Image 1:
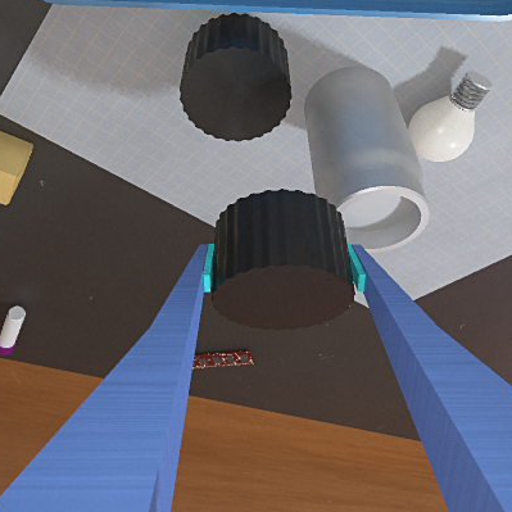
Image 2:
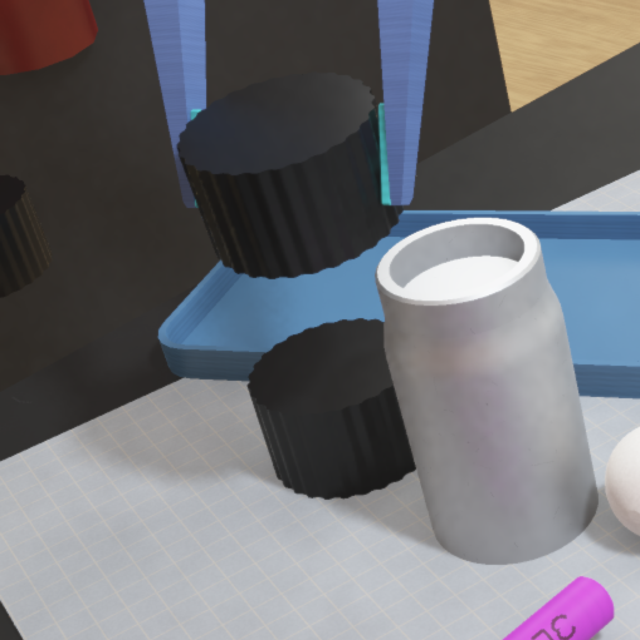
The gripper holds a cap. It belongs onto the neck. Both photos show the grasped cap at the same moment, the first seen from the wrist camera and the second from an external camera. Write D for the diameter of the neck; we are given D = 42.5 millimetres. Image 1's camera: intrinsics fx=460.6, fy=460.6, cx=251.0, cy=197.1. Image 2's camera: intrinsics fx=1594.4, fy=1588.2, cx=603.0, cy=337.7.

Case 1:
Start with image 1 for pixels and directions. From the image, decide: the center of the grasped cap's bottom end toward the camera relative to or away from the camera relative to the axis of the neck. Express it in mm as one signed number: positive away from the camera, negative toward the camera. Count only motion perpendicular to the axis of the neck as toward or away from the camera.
-14.2
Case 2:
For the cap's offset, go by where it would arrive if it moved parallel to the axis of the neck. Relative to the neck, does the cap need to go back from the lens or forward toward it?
Back from the lens, 14.2 mm.
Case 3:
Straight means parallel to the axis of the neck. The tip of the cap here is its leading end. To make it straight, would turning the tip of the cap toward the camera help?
No
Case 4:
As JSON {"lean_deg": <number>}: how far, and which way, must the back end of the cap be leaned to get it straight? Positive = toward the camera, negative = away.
{"lean_deg": 4}
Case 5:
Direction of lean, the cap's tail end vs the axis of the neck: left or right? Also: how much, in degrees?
1° left
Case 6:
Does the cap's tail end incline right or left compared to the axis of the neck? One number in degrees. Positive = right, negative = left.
-1
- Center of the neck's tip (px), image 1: [377, 223]
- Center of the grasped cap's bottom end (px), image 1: [279, 229]
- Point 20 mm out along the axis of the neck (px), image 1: [387, 263]
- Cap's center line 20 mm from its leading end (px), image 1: [281, 275]
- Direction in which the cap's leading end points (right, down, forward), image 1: [-0.01, -0.78, 0.63]
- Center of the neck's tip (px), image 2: [457, 257]
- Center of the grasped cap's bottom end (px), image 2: [309, 222]
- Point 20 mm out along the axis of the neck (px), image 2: [440, 187]
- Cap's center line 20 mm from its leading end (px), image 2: [287, 157]
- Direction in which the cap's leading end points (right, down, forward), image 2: [0.17, 0.79, 0.59]
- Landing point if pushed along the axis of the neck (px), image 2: [316, 248]
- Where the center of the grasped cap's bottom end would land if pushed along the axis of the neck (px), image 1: [278, 215]
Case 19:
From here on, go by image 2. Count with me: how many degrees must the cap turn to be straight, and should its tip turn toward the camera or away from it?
4 degrees, toward the camera.
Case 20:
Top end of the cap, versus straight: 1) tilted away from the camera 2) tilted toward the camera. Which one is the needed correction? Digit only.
1
